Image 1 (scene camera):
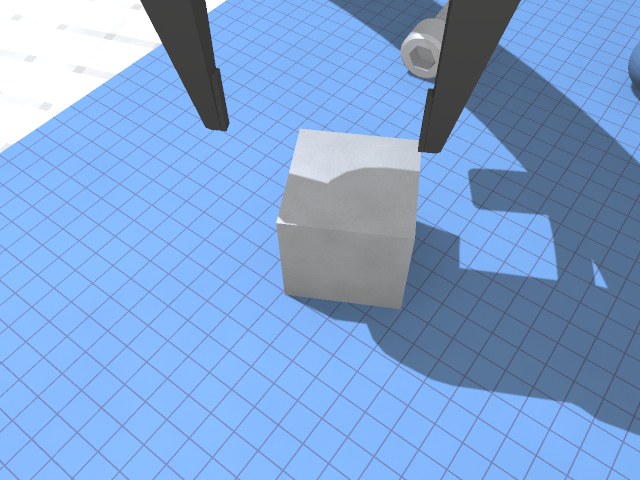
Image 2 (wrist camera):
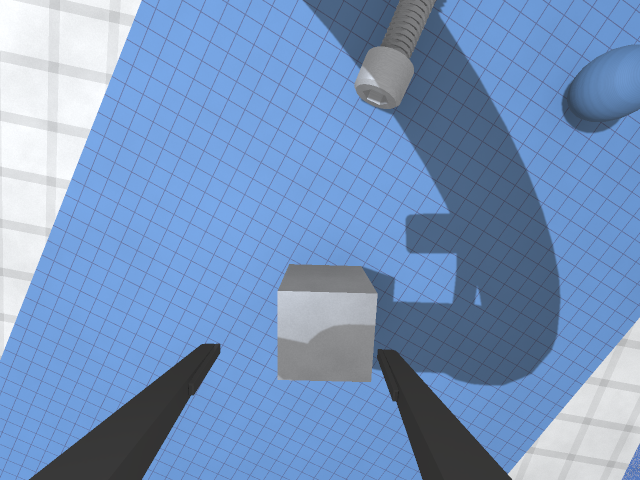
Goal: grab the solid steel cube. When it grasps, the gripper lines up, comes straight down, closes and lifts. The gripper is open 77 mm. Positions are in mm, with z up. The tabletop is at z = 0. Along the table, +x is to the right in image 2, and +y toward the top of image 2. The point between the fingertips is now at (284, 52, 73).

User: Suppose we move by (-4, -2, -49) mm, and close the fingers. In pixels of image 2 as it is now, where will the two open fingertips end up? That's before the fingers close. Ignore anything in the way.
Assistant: (241, 308) and (354, 312)

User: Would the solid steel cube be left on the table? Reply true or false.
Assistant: true

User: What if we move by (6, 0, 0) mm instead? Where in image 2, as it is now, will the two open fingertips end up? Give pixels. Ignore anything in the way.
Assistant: (232, 347) and (388, 352)

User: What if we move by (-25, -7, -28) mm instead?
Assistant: (197, 330) and (324, 335)

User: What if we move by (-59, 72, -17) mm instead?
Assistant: (107, 197) and (260, 203)

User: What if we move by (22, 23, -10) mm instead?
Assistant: (268, 294) and (417, 299)
